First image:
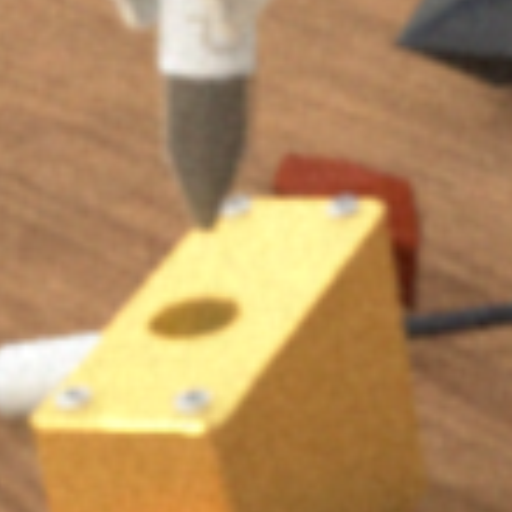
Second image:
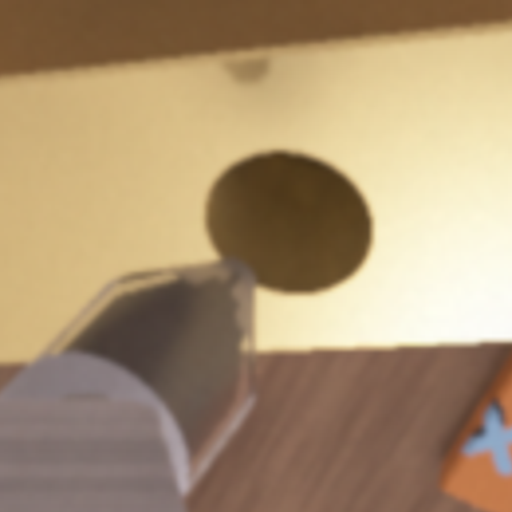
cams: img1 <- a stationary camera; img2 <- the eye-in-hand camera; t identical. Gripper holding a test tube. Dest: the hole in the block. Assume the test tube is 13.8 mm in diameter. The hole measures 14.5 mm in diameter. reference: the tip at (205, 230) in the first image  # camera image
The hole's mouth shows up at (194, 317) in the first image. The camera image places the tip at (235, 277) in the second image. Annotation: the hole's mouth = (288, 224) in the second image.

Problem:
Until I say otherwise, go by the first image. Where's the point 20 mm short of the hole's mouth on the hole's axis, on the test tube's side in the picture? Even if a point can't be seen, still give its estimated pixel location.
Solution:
(171, 196)
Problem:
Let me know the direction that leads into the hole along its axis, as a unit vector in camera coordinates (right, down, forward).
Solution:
[0.13, 0.90, 0.41]
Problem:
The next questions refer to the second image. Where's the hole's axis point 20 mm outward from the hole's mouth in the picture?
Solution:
(252, 362)
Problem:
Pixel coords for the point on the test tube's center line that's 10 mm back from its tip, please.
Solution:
(182, 339)
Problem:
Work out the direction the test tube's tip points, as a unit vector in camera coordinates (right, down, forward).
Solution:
[0.52, -0.33, 0.79]
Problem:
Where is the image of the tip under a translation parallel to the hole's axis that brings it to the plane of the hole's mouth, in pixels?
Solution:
(261, 188)
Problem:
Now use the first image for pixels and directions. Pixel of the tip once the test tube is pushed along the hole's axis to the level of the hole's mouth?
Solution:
(221, 313)
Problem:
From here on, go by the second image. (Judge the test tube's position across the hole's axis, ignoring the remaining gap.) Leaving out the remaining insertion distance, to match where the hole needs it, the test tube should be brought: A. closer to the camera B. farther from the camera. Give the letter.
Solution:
B
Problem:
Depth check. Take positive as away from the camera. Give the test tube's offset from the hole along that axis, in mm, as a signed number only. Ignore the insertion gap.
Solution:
-2.7
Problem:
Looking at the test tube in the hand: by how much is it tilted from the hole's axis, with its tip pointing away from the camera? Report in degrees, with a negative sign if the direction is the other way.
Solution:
0
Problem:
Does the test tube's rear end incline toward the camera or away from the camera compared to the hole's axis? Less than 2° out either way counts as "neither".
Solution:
neither
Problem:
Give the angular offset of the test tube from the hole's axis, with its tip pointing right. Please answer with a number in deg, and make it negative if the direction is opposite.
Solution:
14
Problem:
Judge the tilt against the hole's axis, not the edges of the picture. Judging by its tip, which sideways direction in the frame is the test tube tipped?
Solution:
Right
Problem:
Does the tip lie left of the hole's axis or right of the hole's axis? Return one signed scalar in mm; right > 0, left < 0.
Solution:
-3.0
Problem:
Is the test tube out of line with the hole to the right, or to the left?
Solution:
left
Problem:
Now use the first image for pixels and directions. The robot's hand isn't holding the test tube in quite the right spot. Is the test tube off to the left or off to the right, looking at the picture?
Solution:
It's off to the right.
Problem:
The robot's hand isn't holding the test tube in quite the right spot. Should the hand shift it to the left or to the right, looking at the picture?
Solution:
It should shift it to the left.
